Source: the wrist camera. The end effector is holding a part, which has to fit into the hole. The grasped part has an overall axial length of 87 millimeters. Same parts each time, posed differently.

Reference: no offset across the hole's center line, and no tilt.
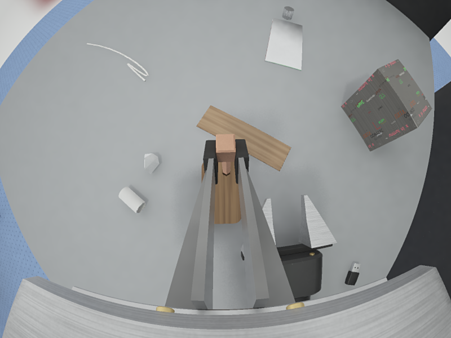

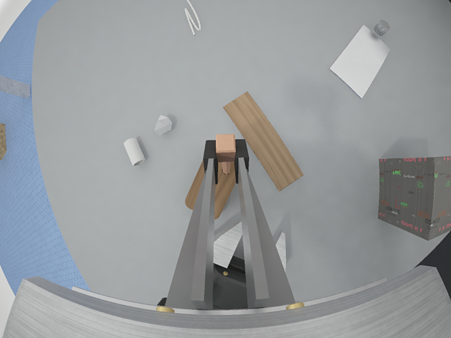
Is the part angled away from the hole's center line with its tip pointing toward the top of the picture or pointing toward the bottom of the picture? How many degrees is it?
down, 13°
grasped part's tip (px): (226, 170)
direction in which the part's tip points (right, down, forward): [0.01, 0.20, 0.98]
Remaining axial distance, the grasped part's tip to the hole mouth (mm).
Can't tell exactly when looking along the axis: roughly 0 to 20 mm. A side view would settle it.

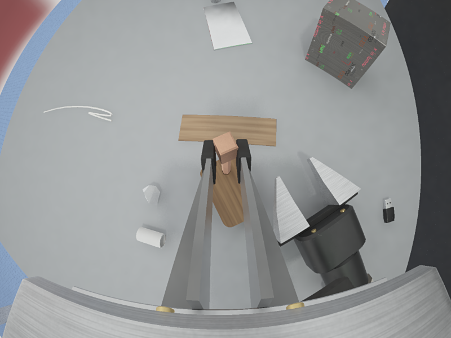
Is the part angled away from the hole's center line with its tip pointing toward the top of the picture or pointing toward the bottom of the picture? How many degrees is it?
down, 2°
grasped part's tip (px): (226, 170)
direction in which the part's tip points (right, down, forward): [0.01, 0.20, 0.98]
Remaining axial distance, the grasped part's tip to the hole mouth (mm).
Can't tell exactly when looking along the axis: roughly 0 to 19 mm. A side view would settle it.

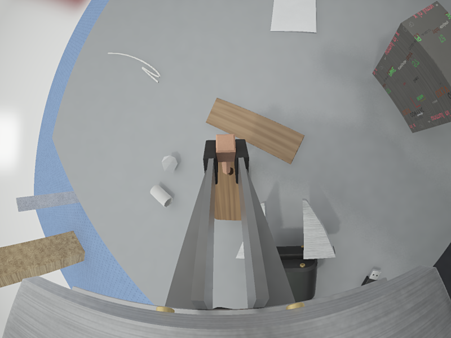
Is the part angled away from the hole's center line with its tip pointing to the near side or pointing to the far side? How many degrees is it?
far side, 25°
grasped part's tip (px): (226, 170)
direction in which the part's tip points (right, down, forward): [0.01, 0.20, 0.98]
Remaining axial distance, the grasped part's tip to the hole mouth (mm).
Can't tell exactly from this far: roughly 8 to 31 mm. A closer look would help.
